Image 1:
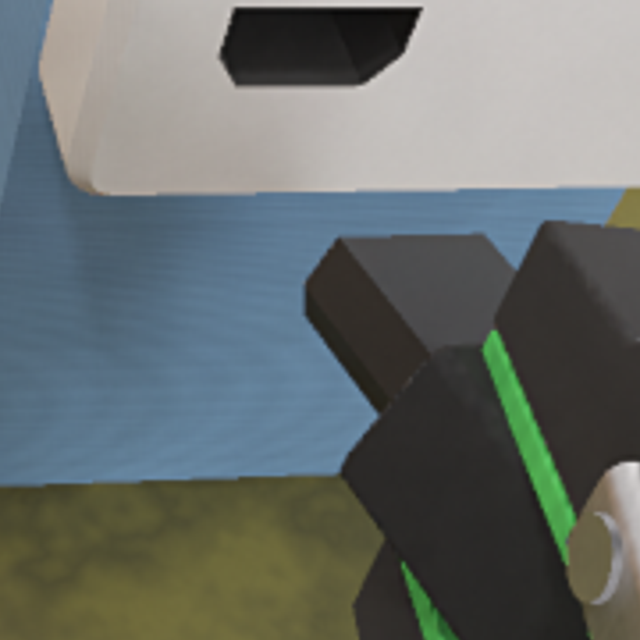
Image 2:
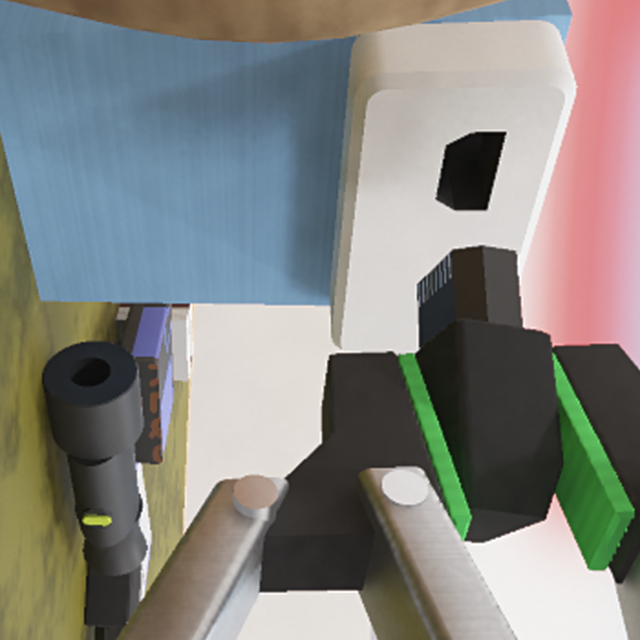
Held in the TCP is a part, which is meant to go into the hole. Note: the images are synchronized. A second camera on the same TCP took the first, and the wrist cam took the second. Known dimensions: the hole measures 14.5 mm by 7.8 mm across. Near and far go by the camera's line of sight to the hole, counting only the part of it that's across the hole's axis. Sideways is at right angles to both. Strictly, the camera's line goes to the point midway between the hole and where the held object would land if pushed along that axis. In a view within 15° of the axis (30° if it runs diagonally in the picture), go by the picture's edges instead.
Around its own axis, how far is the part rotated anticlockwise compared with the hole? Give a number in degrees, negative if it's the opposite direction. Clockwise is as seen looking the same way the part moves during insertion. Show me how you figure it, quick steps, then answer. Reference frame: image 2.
Across its tip, its midline runs from (433,266) to (487,274)
Matched to the hole, that would run from (430,270) to (490,270)
So it's rolled about 17° clockwise
So: -17

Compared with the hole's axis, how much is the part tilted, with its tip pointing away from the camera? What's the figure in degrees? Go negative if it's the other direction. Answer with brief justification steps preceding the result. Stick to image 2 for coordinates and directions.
Tip at (460,270)
30 mm back along its center line: (473,492)
If it were straight, that would be at (490,461)
The difference has a component of 38.9 px further from the camera
At about 4.76 px/mm, that's 38.9 / 4.76 = 8.2 mm
Its back end leans asin(8.2 / 30) = 16° that way, so its tip points nearer to the camera
So: -16

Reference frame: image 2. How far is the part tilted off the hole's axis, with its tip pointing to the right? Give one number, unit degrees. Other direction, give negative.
5

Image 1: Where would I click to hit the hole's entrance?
(314,47)

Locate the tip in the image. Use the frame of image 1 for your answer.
(381,271)

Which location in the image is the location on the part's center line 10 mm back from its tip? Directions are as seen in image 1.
(466,378)

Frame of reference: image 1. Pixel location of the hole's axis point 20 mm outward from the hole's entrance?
(396,241)

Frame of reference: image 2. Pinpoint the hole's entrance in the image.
(468,173)

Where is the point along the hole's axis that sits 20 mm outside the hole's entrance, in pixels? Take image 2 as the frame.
(485,271)

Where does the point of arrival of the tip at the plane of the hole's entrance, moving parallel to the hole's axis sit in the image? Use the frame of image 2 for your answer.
(445,173)

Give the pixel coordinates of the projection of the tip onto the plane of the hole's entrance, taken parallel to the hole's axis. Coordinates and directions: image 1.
(302,79)

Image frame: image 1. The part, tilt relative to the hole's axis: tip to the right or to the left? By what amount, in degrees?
left, 14 degrees

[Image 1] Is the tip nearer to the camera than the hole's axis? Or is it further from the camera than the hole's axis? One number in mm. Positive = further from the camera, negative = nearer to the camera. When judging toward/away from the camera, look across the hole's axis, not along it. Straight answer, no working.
2.7

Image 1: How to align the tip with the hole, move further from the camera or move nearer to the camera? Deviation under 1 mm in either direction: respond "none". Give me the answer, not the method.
nearer

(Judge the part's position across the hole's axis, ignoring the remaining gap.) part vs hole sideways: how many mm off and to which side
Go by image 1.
1.7 mm, left

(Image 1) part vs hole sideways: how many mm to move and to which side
1.7 mm, right
